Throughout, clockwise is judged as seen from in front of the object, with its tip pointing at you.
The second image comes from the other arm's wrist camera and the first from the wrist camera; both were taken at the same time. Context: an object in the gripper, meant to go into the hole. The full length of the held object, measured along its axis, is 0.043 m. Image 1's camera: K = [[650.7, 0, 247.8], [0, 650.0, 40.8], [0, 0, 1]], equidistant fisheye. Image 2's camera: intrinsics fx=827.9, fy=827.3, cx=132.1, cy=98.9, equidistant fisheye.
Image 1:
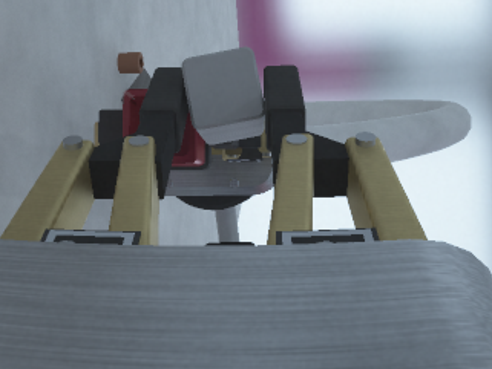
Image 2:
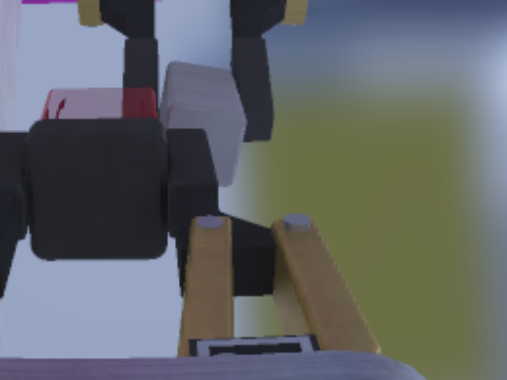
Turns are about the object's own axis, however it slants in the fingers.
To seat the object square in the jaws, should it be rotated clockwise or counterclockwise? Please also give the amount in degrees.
counterclockwise, 10°

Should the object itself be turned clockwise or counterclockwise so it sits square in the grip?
counterclockwise

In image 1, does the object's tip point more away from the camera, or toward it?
away
